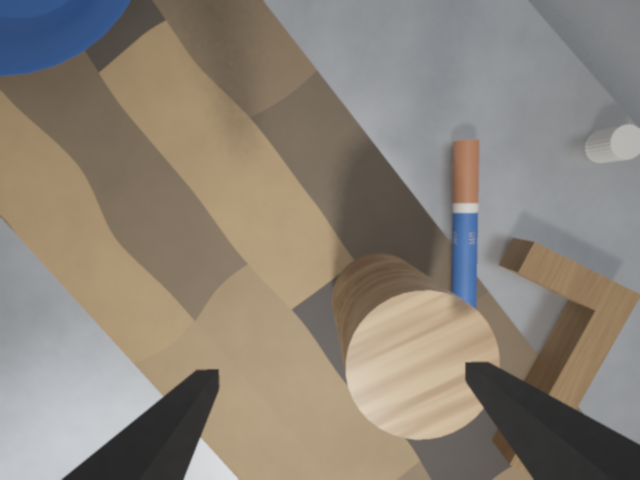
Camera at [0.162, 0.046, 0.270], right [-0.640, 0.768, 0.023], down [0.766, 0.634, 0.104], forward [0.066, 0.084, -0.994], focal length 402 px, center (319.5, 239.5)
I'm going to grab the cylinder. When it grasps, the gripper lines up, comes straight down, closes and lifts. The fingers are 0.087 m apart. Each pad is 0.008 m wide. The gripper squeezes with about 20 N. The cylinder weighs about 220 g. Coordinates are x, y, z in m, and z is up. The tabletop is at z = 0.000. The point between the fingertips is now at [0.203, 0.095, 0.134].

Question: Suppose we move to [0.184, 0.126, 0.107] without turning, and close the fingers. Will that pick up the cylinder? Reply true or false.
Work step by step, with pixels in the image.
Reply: Open fingertips: [320, 362] and [523, 356]
Their height above the table: 0.107 m
Way in: clear.
The fingers overlap it by 0.004 m from their tips.
Width at the pads: 0.063 m
Once gripped, the pads press on it head-on.
Weight: about 220 g
Center of mass: [395, 324], 0.002 m horizontally from the middle of where it's gripped
The pads can hold that.
Answer: true
